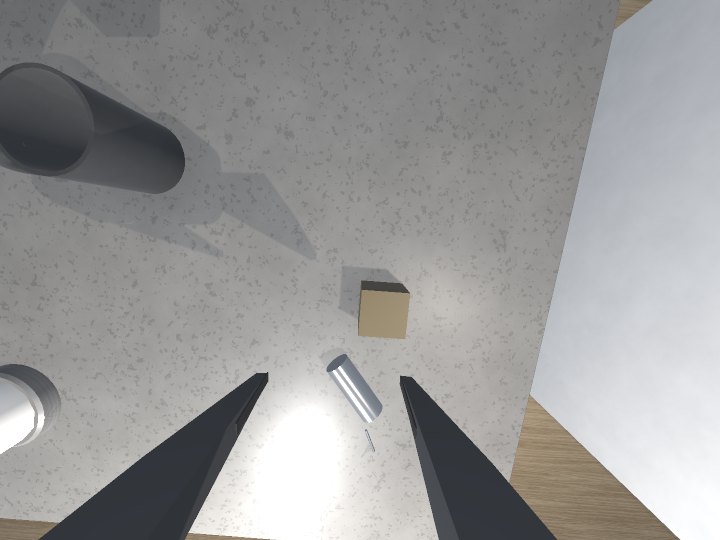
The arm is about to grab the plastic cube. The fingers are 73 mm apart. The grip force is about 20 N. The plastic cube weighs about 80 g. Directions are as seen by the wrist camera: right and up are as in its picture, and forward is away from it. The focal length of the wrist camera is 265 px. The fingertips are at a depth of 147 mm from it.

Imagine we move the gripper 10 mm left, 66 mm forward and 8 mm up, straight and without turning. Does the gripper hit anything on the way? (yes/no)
no

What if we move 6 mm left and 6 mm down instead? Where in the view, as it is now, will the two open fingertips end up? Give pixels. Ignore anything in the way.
(257, 387) and (388, 390)

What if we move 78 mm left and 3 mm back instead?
(123, 378) and (259, 381)

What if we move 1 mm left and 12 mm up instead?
(266, 354) and (397, 357)

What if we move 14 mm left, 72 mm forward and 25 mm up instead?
(281, 311) and (369, 313)

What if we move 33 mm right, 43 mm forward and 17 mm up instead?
(334, 328) and (436, 331)

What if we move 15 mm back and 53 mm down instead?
(258, 495) and (404, 498)

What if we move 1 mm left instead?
(266, 376) and (398, 379)

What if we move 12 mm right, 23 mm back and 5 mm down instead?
(277, 406) and (433, 410)
